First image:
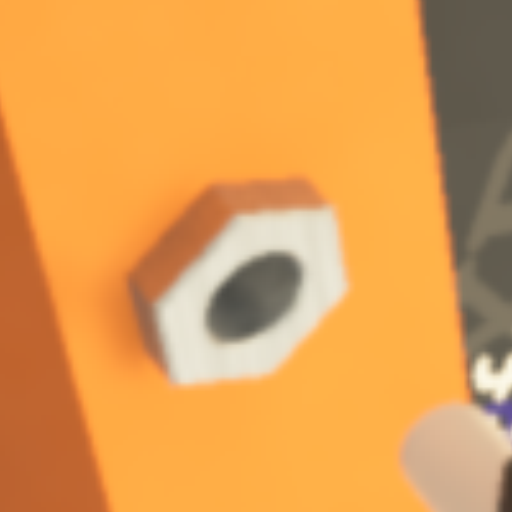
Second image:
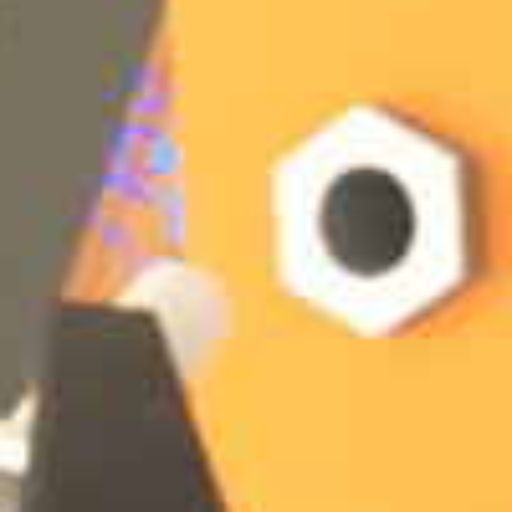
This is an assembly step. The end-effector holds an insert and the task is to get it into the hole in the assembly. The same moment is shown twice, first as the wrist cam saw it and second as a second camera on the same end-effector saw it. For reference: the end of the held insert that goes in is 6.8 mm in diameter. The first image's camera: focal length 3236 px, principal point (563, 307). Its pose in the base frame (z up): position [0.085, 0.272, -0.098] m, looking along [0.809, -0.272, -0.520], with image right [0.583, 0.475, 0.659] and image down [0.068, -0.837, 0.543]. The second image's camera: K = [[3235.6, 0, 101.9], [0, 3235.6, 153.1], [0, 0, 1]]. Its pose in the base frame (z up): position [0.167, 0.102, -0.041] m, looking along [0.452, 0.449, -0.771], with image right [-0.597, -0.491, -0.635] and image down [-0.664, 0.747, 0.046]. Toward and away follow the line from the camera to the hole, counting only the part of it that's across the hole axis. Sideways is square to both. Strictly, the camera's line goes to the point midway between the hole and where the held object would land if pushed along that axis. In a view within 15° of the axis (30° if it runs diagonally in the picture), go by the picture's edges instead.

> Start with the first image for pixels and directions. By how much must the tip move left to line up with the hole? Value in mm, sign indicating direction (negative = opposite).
3.0
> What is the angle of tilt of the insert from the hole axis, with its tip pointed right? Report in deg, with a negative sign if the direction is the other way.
2
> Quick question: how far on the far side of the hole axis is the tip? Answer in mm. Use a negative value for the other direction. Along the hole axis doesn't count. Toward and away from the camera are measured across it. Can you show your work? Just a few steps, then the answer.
The first image: tip at (447, 449), hole at (256, 300)
The second image: tip at (182, 309), hole at (365, 221)
Let g be the gap along the axis, d the offset away from the first image's camera, and s the offset to the right in the first image
s ≈ 3.0 mm
In the first image it looks 15.6 mm out along the axis: 0.79 g + 0.61 d - 0.01 s = 15.6
In the second image it looks 4.3 mm across the axis (down is positive): -0.96 d + 0.27 s = 4.3
Solving: g = 22.6 mm, d = -3.6 mm
Answer: -3.6
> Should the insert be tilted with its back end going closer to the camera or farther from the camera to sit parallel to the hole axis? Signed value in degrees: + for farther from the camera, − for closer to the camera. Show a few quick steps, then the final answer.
If it were straight, the insert would be seen about 56° from end-on
It's seen about 36° from end-on
Its back end leans 56 - 36 = 20° closer to the camera, so its tip points farther from the camera
Answer: 20
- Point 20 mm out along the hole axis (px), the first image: (412, 477)
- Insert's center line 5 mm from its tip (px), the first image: (476, 484)
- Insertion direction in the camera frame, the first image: [-0.58, -0.59, 0.56]
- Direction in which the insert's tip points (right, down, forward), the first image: [-0.40, -0.42, 0.82]
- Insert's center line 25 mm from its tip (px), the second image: (35, 477)
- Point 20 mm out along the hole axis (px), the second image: (219, 239)
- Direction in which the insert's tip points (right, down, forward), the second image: [0.37, -0.36, 0.86]
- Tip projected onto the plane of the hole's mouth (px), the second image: (350, 284)
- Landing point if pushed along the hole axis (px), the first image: (266, 248)
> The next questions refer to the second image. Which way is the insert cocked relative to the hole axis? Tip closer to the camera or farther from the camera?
Farther
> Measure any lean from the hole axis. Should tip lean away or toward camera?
toward
